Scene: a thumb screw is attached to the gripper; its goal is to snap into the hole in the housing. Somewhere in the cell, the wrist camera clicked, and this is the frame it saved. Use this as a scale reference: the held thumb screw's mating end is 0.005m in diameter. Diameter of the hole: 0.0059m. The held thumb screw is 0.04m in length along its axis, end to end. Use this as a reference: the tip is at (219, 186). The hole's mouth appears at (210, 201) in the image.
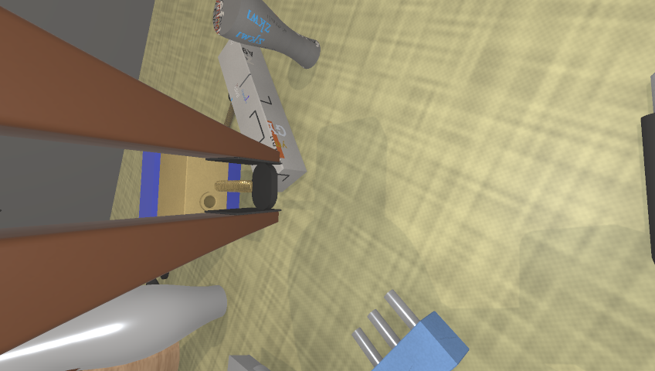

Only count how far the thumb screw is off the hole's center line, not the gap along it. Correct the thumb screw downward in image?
Yes
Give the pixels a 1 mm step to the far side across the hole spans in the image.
1.9
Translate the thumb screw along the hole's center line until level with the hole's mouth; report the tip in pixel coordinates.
(202, 186)
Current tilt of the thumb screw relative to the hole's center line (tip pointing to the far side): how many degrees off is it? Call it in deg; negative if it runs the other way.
+1.3
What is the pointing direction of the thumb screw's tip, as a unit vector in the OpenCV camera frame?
[-0.75, 0.00, 0.66]
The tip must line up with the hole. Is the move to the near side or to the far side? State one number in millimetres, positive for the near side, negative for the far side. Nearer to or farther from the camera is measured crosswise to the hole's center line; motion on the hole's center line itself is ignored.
-4.6
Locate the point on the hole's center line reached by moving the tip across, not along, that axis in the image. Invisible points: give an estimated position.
(227, 202)
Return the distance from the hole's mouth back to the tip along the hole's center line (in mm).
15.6
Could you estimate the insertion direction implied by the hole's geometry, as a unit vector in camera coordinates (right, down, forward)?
[-0.77, 0.00, 0.64]
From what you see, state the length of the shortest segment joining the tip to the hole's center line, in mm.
8.8
